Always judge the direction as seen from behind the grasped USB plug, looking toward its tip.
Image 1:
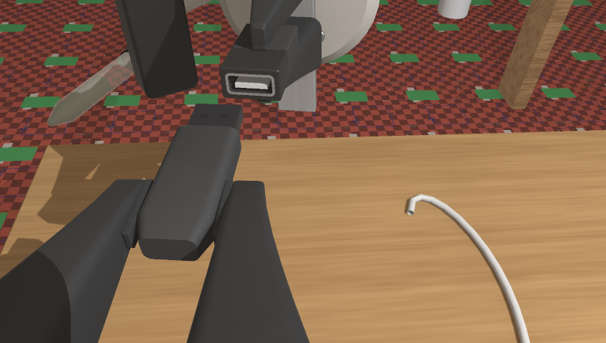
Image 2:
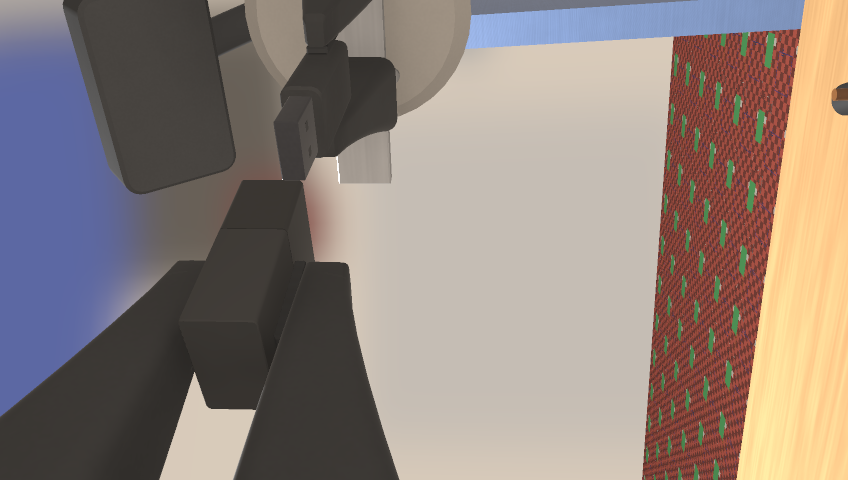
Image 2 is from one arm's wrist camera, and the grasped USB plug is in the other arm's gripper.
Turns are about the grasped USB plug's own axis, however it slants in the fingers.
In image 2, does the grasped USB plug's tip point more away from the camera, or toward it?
toward
